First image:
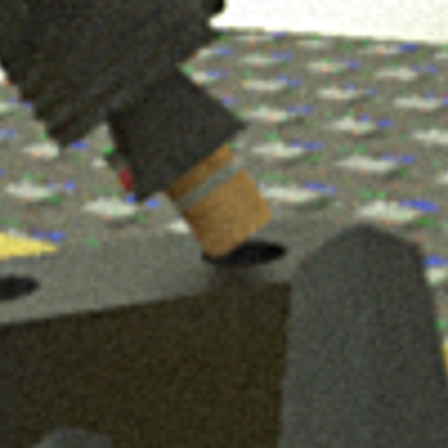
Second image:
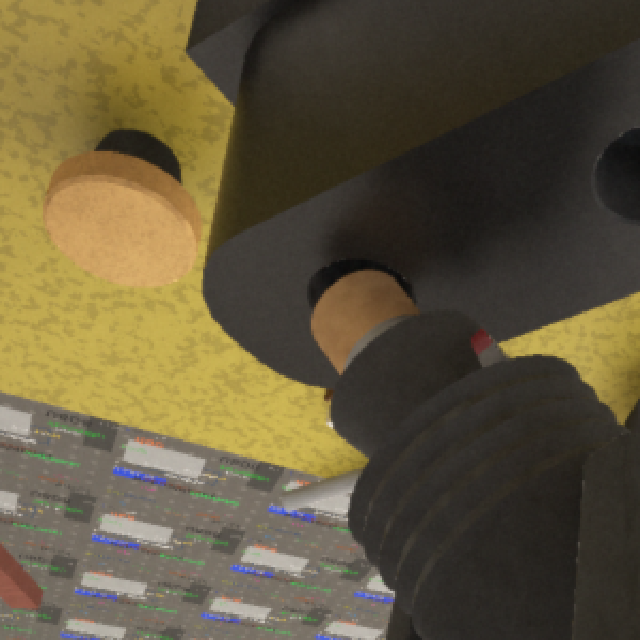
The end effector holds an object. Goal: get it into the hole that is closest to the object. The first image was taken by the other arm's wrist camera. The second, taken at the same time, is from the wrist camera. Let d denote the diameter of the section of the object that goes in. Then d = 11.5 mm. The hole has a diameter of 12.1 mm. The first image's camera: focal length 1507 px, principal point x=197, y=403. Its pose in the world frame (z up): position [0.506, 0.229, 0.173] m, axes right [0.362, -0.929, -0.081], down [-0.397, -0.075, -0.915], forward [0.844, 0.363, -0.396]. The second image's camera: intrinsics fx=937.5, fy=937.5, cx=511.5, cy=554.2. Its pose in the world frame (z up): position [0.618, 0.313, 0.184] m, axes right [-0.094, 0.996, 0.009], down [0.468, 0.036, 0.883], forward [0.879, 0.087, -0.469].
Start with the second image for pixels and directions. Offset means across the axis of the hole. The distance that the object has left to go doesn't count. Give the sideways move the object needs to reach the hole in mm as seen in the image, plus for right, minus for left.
+0.8 mm

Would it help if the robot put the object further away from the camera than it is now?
Yes

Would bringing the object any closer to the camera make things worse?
Yes

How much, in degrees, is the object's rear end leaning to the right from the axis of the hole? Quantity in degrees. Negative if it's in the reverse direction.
32.7

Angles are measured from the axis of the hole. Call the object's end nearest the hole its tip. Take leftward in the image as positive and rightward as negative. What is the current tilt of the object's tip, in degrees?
32.7°
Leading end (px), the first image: x=243, y=236
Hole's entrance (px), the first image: x=244, y=252
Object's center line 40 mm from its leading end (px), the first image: x=77, y=4
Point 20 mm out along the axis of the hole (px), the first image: x=234, y=117
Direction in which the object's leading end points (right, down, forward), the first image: [0.59, 0.79, 0.16]
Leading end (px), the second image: x=354, y=309
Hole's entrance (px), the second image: x=362, y=299
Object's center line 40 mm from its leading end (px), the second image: x=552, y=570
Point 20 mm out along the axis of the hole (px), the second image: x=350, y=438
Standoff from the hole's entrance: 3.1 mm
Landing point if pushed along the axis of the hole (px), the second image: x=356, y=289
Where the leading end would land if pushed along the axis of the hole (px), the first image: x=244, y=256

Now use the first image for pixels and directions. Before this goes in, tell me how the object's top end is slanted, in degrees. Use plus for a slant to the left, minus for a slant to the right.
+31.5°

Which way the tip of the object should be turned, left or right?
It should be turned to the left.
